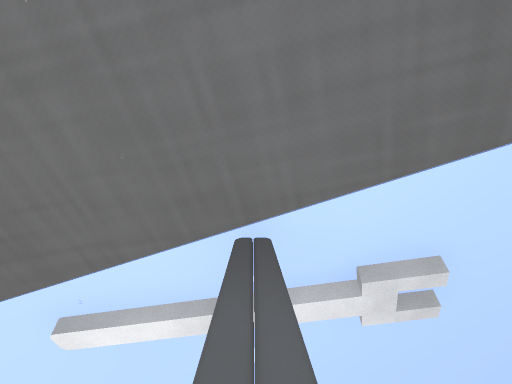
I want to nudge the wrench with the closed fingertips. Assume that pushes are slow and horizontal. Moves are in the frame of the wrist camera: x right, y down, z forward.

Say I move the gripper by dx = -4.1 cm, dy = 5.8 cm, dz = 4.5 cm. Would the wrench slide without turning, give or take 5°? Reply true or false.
false
